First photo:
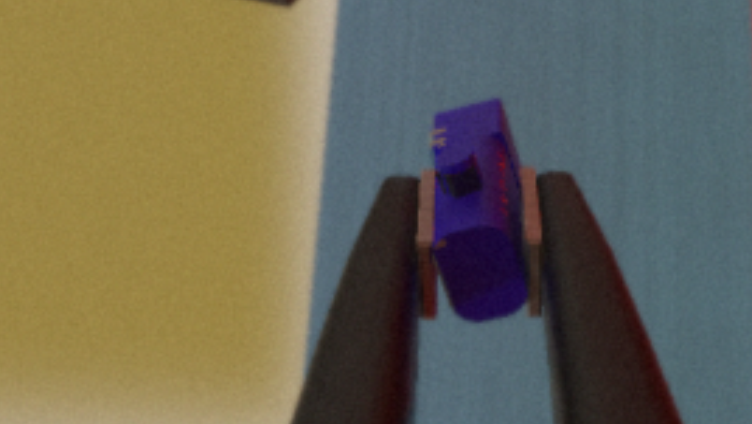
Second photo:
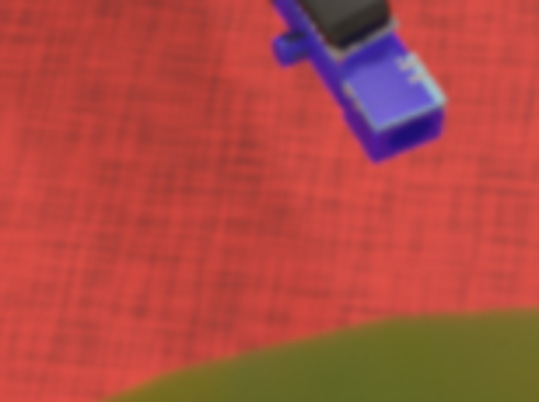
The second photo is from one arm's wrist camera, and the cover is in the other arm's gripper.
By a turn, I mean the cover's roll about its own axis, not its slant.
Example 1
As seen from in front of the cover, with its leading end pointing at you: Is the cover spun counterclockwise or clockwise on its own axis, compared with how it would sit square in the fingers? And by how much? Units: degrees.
Clockwise, 15 deg

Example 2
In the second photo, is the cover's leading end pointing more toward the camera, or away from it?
Toward

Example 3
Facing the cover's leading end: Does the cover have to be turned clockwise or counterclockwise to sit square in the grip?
Counterclockwise

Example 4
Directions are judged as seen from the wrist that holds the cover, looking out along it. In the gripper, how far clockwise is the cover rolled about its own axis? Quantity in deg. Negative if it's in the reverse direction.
-15

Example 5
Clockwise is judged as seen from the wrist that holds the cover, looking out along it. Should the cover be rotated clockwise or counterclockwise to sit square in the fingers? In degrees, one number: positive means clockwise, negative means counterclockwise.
15
